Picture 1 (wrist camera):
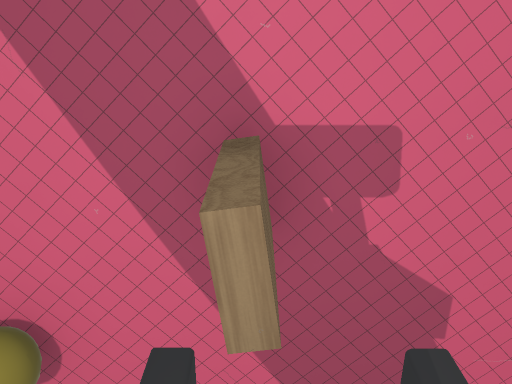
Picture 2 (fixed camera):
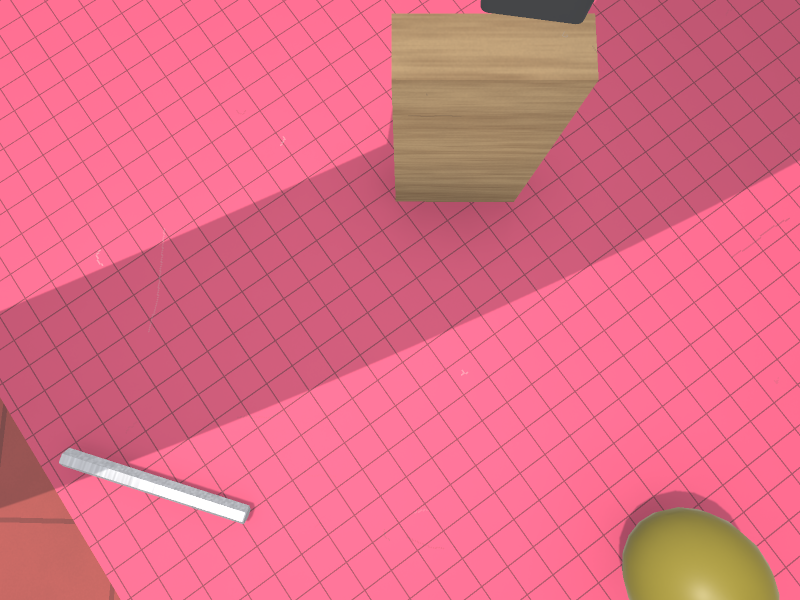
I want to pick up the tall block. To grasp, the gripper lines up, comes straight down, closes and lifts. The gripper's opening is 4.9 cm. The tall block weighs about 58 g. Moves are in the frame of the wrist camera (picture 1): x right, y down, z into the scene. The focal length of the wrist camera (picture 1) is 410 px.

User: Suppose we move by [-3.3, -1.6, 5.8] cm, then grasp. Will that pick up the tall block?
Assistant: No.
